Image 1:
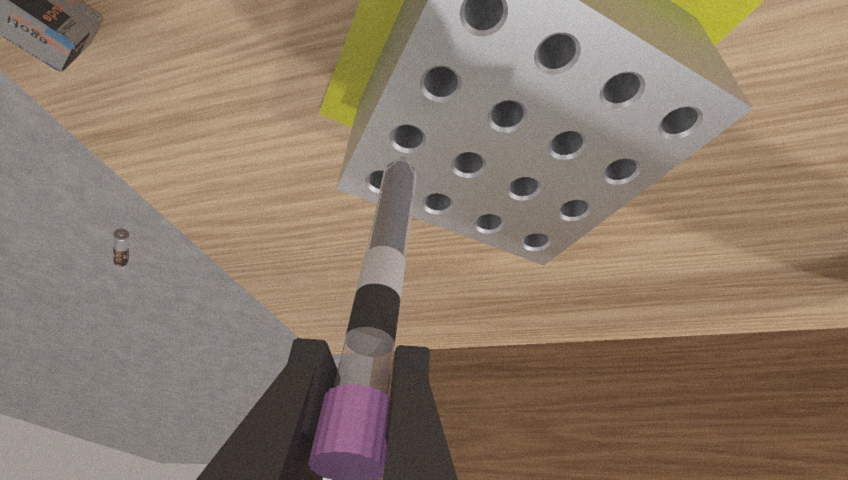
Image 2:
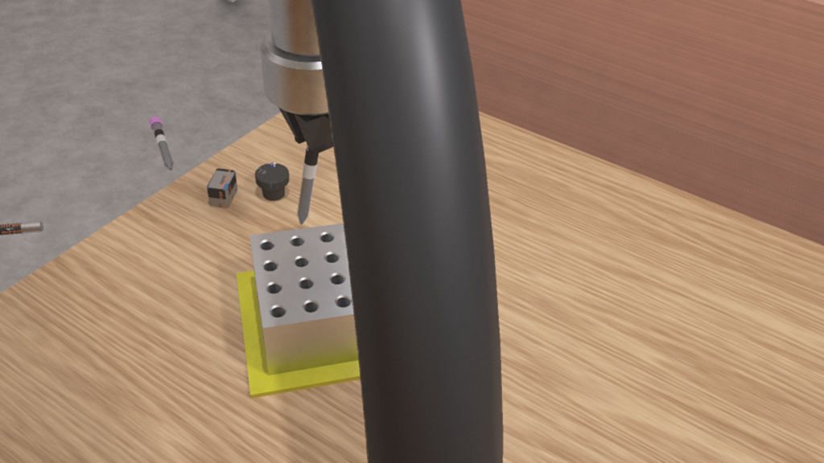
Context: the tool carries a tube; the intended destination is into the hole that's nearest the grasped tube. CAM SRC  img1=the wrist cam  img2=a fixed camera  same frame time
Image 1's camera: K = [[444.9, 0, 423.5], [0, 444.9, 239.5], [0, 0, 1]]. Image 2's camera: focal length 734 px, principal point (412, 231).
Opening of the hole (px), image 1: (407, 139)
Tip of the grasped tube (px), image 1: (402, 159)
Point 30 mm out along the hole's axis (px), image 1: (399, 197)
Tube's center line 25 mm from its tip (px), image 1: (395, 203)
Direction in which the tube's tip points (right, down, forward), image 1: [0.06, -0.66, 0.75]
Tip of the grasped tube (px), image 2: (301, 224)
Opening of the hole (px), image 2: (297, 241)
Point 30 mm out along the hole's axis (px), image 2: (295, 215)
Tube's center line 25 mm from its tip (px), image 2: (304, 200)
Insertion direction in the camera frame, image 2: [-0.06, 0.74, 0.67]
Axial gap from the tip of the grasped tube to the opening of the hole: 17.2 mm
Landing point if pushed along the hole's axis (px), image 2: (302, 238)
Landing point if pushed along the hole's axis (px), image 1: (407, 127)
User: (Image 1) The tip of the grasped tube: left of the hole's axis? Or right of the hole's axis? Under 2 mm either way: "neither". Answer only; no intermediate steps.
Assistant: neither
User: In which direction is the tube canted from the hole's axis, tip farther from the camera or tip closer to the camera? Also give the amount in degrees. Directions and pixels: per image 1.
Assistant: 11° farther
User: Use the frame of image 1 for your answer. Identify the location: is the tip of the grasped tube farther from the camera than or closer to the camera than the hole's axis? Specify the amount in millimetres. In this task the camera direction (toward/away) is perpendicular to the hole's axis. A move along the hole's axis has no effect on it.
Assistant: 5.3 mm closer
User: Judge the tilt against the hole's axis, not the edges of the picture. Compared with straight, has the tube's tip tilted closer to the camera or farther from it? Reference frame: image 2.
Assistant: Closer to the camera.
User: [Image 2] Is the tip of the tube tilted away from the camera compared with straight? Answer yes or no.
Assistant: no
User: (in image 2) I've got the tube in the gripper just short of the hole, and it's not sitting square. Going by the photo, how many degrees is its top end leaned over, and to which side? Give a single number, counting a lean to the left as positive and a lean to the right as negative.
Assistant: -10°
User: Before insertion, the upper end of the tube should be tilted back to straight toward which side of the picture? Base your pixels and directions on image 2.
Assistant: Left
